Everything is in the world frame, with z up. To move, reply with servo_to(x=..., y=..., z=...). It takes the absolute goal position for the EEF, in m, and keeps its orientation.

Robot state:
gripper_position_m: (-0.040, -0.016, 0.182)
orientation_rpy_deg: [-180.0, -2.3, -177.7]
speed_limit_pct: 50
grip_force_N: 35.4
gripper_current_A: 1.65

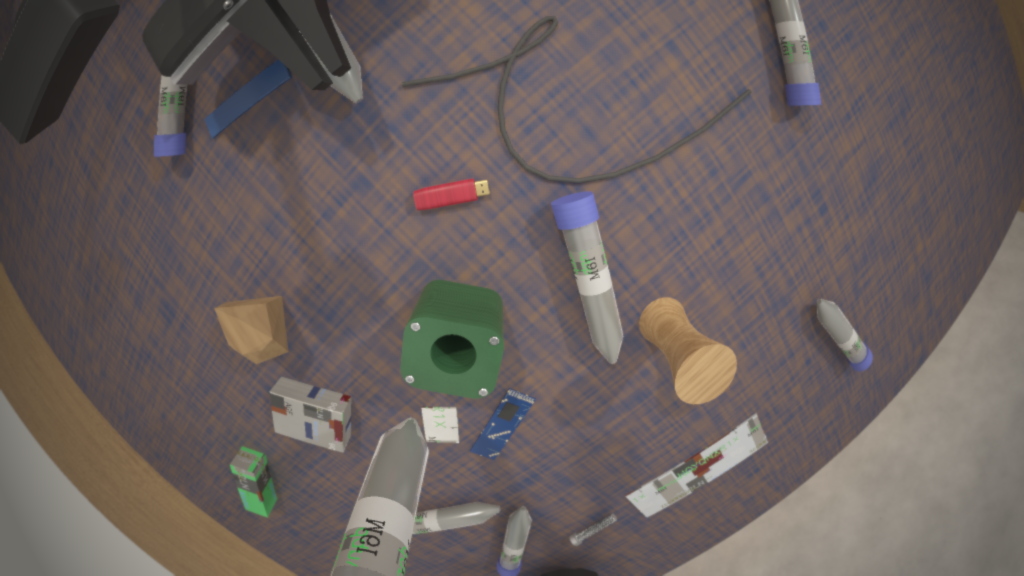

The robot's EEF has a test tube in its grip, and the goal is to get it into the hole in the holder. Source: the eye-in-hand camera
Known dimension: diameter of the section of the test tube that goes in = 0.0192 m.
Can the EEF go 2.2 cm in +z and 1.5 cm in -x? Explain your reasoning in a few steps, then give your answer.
Now at (-0.040, -0.016, 0.182)
Move by (-0.015, 0.000, 0.022)
x: -0.040 - 0.015 = -0.055
y: -0.016 + 0.000 = -0.016
z: 0.182 + 0.022 = 0.204
=> servo_to(x=-0.055, y=-0.016, z=0.204)
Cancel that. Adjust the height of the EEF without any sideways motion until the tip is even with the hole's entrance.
servo_to(x=-0.040, y=-0.016, z=0.141)
